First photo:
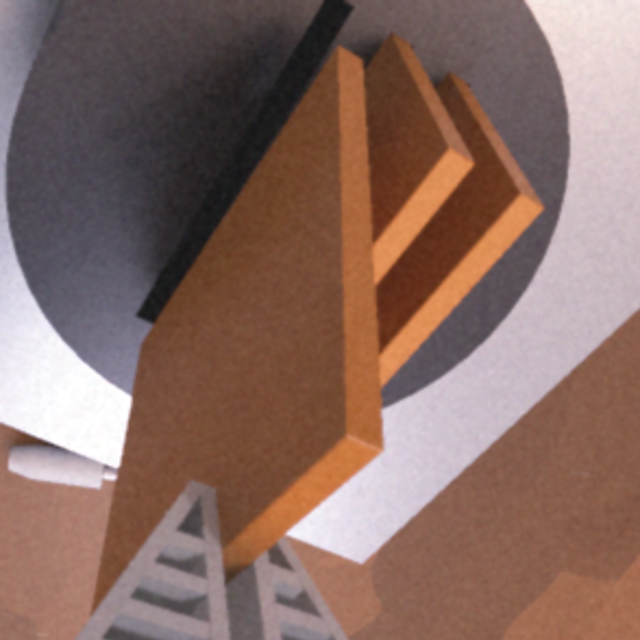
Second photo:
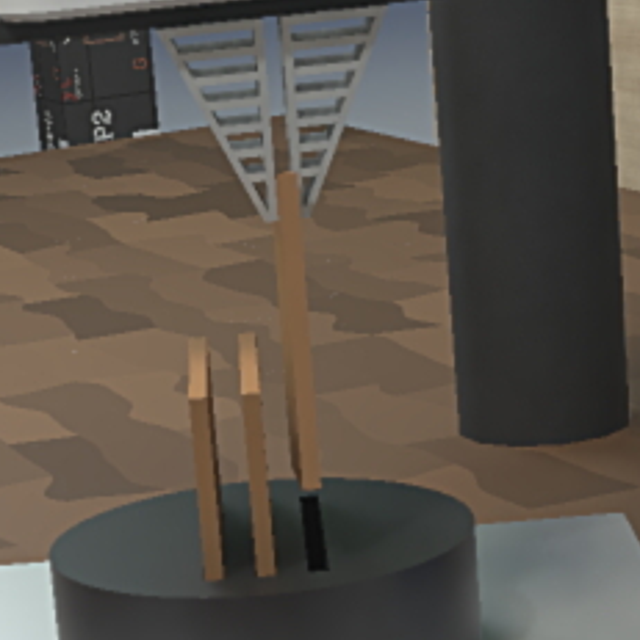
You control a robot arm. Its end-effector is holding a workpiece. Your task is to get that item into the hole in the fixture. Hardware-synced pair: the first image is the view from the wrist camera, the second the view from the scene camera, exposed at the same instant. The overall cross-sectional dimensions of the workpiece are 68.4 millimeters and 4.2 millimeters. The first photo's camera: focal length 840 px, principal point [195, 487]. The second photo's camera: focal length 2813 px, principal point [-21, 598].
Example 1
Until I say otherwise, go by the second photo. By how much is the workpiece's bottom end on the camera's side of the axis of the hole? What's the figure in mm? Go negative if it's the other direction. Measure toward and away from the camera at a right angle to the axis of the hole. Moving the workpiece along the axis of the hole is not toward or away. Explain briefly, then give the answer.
The second photo: leading end at [305, 478], hole at [313, 531]
The first photo: leading end at [233, 224], hole at [230, 181]
Let g be the gap along the axis, d the offset away from the second photo's camera, and s the offset to the right in the second photo
s ≈ -0.9 mm
In the second photo it looks 13.3 mm out along the axis: 0.96 g + 0.27 d = 13.3
In the first photo it looks 7.1 mm out along the axis: 0.42 g + 0.74 d - 0.52 s = 7.1
Solving: g = 13.5 mm, d = 1.3 mm
So: -1.3
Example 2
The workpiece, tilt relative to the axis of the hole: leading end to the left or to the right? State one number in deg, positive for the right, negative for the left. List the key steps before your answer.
Leading end at [305, 478]
50 mm back along its center line: [289, 274]
If it were straight, that would be at [289, 277]
The difference has a component of 1.1 px to the right
At about 4.17 px/mm, that's 1.1 / 4.17 = 0.3 mm
Its back end leans asin(0.3 / 50) = 0° that way
So: 0
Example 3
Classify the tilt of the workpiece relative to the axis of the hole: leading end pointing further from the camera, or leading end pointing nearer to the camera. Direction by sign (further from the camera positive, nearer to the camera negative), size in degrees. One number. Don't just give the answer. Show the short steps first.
If it were straight, the workpiece would be seen about 75° from end-on
It's seen about 85° from end-on
Its back end leans 85 - 75 = 10° further from the camera, so its leading end points nearer to the camera
So: -10
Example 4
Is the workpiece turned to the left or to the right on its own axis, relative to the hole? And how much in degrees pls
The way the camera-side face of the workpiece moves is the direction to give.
1 degree right
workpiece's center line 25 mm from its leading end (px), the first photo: [222, 322]
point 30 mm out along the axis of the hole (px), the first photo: [235, 266]
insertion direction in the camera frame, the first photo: [0.00, -0.70, 0.71]
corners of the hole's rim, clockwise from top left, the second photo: [299, 496], [318, 494], [329, 570], [308, 572]
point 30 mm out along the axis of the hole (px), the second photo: [303, 413]
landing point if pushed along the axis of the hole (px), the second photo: [309, 530]
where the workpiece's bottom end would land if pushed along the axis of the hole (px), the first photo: [230, 189]
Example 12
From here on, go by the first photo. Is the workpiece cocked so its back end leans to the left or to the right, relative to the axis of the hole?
left
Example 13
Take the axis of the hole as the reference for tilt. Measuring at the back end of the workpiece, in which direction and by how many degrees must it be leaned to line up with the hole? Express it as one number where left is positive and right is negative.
-6°
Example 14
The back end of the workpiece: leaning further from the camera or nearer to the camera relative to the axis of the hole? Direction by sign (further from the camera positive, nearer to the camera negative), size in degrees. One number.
8
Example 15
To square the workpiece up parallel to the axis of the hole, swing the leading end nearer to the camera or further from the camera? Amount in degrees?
8 degrees further
